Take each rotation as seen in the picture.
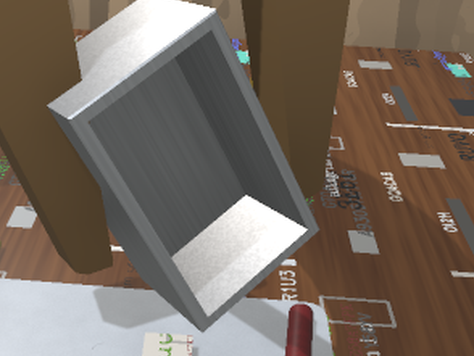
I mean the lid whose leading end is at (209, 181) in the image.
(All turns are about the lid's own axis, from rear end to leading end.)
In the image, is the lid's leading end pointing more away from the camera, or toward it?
Toward
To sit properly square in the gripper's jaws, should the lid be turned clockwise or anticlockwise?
Clockwise
